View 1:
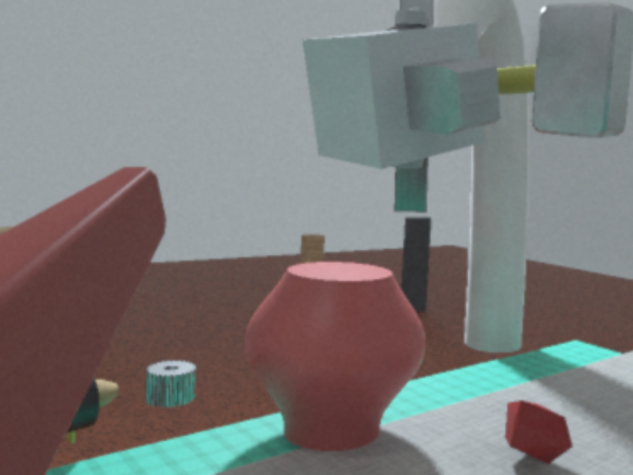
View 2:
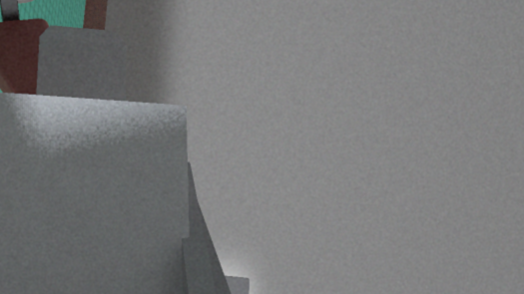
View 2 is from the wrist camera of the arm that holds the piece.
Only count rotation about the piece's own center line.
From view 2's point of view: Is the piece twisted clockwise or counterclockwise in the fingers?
clockwise
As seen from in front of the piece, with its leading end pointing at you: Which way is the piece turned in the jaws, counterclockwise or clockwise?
counterclockwise
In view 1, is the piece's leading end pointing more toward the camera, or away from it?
toward
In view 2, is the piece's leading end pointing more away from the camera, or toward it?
away
